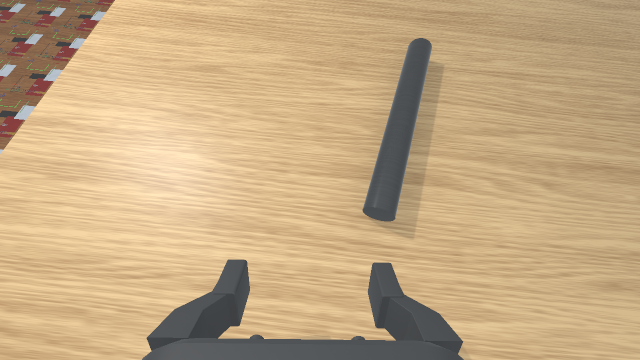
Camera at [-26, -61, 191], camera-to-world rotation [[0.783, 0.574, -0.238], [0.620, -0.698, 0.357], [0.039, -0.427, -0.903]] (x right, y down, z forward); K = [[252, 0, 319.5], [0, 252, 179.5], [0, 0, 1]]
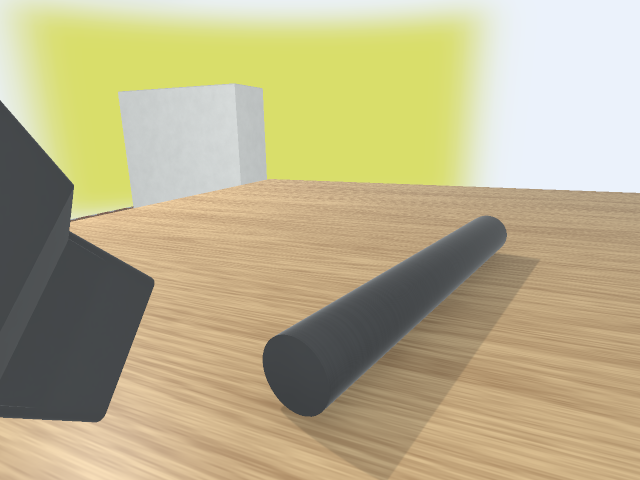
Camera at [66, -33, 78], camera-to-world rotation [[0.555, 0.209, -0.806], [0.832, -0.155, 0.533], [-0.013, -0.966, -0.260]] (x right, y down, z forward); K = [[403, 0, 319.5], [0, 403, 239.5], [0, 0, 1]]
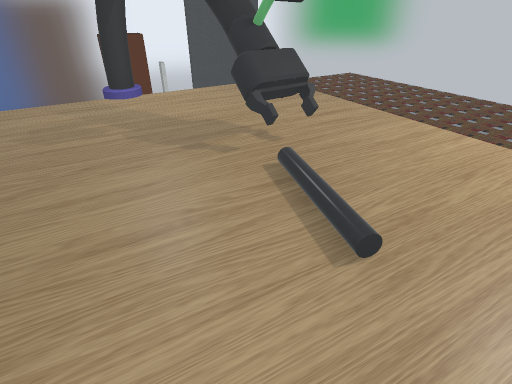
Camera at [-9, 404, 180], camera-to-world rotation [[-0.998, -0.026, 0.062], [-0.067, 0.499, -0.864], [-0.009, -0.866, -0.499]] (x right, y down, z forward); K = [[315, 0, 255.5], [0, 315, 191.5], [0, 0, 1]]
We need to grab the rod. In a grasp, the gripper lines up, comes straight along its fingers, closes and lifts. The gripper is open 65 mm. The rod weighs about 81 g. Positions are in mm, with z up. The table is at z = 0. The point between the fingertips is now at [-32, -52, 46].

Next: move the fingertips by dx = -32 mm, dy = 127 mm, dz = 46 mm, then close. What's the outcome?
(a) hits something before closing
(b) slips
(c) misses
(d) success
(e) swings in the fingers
c

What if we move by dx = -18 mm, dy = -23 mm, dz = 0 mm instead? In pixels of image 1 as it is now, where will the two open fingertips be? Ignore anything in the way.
[192, 291] and [317, 293]
